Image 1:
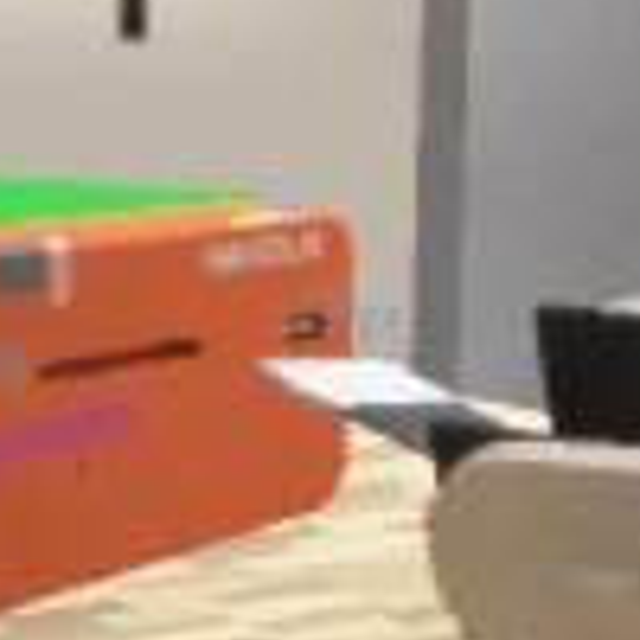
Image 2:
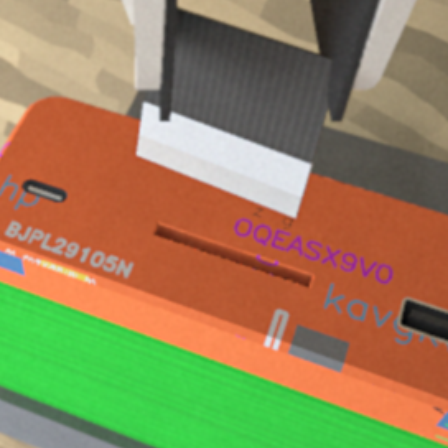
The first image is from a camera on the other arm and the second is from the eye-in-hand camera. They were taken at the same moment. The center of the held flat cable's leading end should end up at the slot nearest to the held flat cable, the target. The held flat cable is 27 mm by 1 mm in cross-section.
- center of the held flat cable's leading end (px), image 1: (319, 365)
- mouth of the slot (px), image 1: (125, 362)
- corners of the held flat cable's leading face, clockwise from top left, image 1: (255, 361), (379, 360), (376, 368), (252, 371)
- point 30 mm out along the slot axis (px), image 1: (375, 395)
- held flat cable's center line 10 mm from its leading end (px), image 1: (402, 406)
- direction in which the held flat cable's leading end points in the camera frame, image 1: [-0.76, -0.37, 0.53]
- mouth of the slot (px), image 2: (232, 254)
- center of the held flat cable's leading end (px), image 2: (214, 183)
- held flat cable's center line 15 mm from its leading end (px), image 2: (231, 102)
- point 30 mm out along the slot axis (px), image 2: (252, 149)
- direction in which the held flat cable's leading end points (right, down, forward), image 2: [-0.10, 0.79, 0.61]
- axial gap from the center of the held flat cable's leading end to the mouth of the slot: 20.8 mm
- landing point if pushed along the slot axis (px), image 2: (205, 252)
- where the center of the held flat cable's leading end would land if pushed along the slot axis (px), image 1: (150, 344)

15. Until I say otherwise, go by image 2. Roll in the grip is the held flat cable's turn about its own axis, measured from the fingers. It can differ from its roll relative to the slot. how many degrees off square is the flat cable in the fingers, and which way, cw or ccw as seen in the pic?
28° cw

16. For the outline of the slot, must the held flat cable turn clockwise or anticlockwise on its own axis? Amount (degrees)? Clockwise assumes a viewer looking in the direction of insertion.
anticlockwise, 7°

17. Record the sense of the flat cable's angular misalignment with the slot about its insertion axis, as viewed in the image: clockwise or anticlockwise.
clockwise

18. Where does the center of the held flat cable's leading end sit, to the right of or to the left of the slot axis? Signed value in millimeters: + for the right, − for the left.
-4.7

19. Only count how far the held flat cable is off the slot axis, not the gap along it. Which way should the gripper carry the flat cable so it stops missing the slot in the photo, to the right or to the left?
It should carry it to the right.

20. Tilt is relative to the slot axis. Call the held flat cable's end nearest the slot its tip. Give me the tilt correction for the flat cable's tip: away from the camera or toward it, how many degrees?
Away from the camera, 18°

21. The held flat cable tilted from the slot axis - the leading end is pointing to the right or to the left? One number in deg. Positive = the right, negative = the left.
-3
